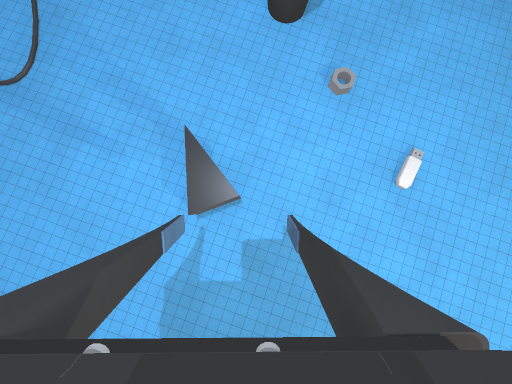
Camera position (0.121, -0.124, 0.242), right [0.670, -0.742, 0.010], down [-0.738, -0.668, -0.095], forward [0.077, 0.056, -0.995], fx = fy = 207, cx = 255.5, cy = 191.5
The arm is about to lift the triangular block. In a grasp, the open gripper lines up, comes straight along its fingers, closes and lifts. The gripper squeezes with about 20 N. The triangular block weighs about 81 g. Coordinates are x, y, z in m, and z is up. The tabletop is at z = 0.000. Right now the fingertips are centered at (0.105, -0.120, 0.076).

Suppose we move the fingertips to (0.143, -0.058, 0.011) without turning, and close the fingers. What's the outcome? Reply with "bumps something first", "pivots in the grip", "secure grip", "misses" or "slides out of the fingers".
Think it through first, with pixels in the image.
Open fingertips: (187, 157) and (259, 157)
Their height above the table: 0.011 m
Way in: clear.
The fingers overlap it by 0.030 m from their tips.
Width at the pads: 0.025 m
Once gripped, the pads press on it about 15° from head-on.
Weight: about 81 g
Center of mass: (207, 180)
The pads can hold that.
Answer: secure grip
